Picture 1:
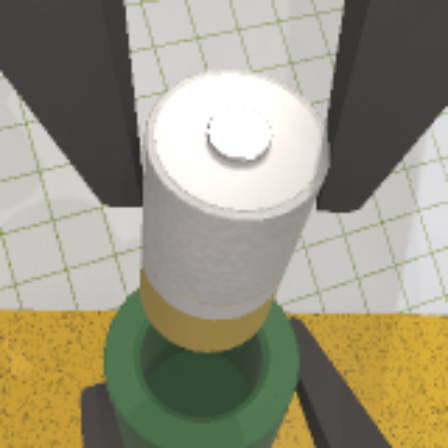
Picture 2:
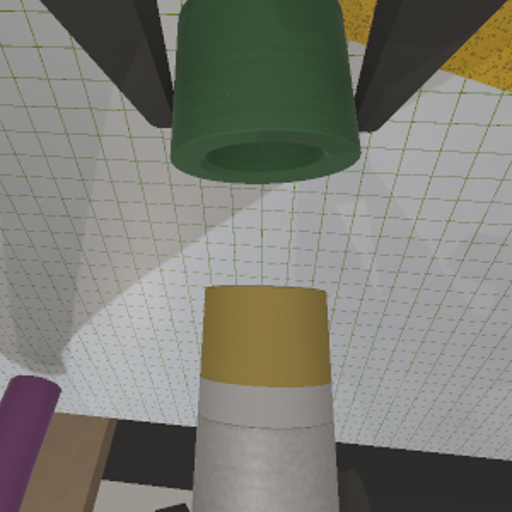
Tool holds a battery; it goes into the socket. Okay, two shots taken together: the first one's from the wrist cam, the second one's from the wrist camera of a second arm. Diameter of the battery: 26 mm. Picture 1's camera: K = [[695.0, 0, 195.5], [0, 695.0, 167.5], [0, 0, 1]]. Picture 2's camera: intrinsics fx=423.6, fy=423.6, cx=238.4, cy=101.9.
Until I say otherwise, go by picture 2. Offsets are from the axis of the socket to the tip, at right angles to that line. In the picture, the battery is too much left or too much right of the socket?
Too much left
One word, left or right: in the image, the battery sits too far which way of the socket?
left
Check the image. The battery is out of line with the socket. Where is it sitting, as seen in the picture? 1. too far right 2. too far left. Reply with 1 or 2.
2
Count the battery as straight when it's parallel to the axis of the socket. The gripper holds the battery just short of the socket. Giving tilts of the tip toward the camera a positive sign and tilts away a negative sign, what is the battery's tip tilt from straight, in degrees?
-2.9°
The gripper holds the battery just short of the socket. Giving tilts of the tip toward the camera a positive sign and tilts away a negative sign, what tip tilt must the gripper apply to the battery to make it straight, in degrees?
+2.9°
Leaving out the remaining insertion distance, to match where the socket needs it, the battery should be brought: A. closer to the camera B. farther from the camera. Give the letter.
A
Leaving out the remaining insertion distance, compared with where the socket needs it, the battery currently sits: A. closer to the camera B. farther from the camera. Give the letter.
B
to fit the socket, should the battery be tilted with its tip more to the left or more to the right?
left
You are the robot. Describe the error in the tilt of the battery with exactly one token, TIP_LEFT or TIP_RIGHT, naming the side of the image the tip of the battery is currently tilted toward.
TIP_RIGHT
